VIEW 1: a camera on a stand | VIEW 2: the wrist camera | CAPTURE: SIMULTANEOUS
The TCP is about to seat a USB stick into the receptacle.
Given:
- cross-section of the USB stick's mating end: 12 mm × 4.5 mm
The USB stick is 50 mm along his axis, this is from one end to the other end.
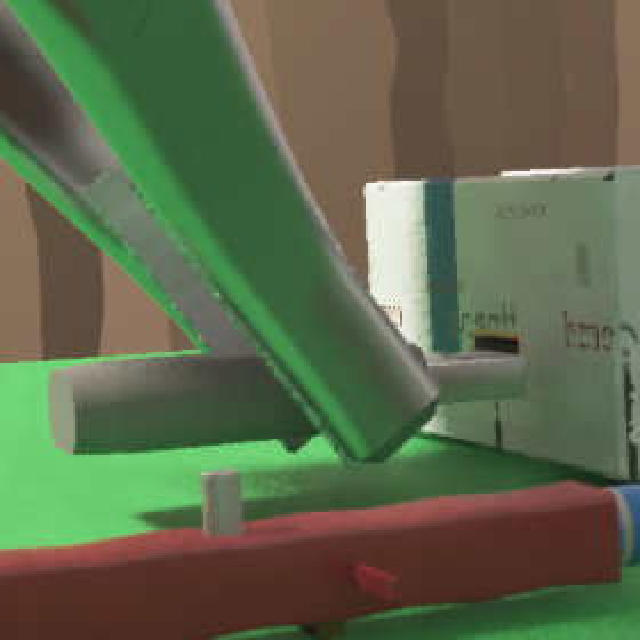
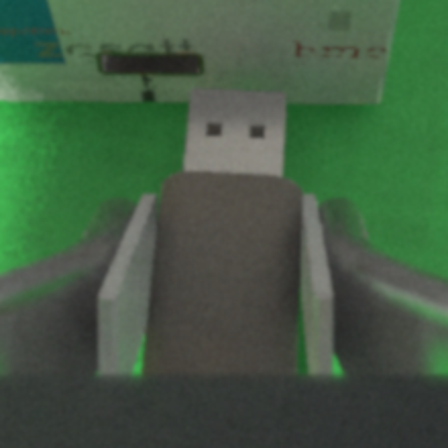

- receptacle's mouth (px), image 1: (497, 357)
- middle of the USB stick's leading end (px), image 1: (506, 372)
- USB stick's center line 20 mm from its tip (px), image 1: (336, 387)
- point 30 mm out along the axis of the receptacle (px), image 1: (254, 379)
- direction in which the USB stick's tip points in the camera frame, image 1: [0.92, -0.05, 0.39]
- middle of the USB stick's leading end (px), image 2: (239, 97)
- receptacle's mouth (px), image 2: (150, 63)
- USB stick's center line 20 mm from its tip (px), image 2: (227, 251)
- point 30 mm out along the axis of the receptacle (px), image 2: (132, 298)
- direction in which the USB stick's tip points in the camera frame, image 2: [0.05, -0.81, 0.58]
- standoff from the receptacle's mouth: 4.2 mm
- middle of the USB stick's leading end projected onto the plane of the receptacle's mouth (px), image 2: (239, 67)
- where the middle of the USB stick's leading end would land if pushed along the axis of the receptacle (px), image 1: (540, 369)
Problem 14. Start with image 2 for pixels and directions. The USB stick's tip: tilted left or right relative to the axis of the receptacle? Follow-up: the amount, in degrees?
3 degrees right
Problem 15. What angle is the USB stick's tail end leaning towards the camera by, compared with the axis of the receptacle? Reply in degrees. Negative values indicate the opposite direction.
0
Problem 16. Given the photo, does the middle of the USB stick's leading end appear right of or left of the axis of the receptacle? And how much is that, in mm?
11.5 mm right
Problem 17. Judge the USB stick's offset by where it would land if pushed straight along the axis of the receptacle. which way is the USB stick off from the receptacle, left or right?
right
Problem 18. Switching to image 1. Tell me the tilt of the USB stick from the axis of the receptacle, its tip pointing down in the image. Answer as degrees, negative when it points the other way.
0
